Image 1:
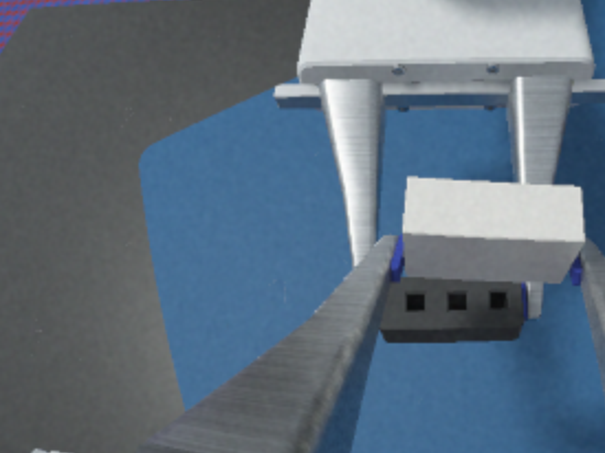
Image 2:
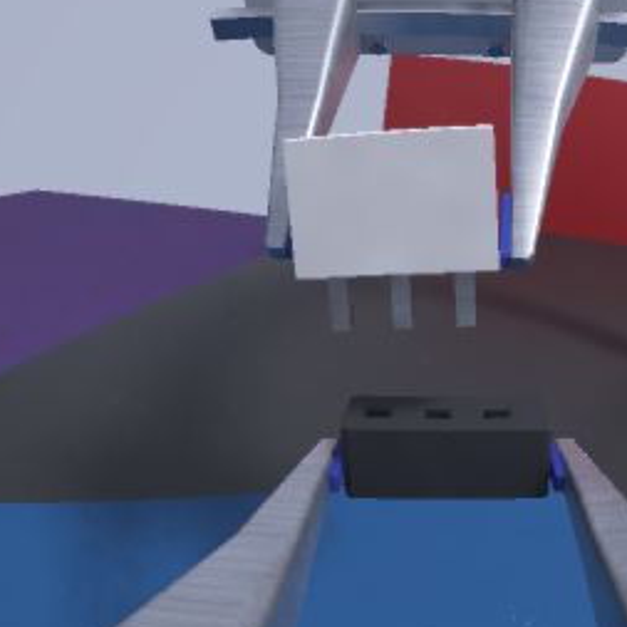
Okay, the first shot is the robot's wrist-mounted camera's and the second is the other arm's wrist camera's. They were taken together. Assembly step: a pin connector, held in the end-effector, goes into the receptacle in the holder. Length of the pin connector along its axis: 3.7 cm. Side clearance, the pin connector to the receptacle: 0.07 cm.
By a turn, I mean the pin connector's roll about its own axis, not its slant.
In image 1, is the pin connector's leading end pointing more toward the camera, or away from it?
away
